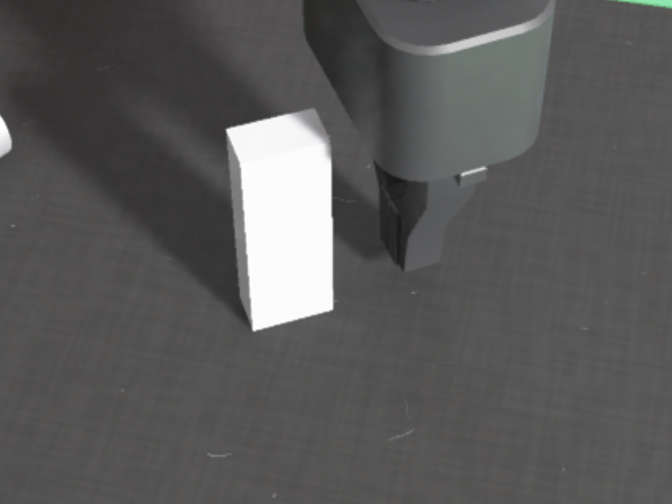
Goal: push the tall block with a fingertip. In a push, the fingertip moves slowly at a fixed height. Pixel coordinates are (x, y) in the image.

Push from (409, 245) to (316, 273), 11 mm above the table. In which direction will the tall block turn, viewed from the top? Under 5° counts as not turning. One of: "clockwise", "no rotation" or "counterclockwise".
no rotation
